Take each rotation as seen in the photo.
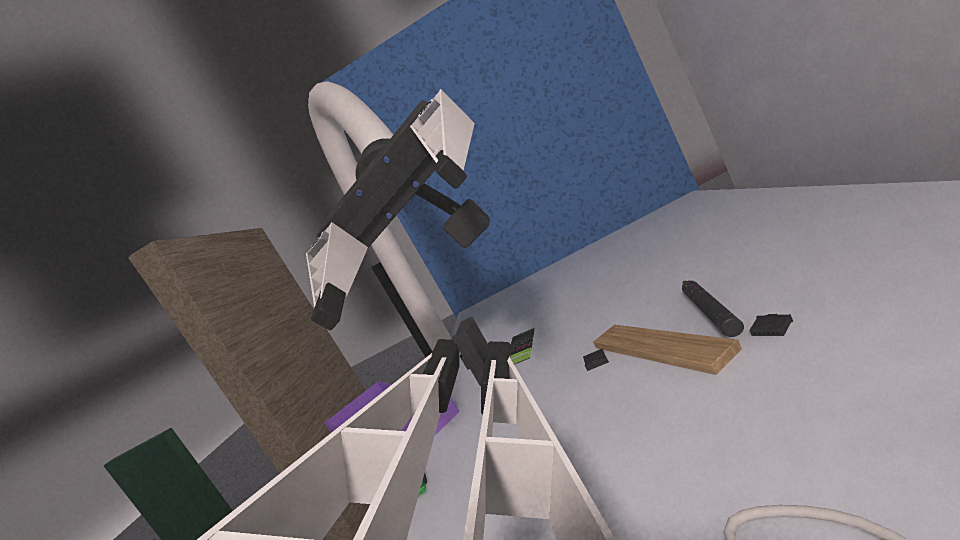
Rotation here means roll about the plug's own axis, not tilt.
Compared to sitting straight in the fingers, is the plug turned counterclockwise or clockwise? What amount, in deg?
29° counterclockwise
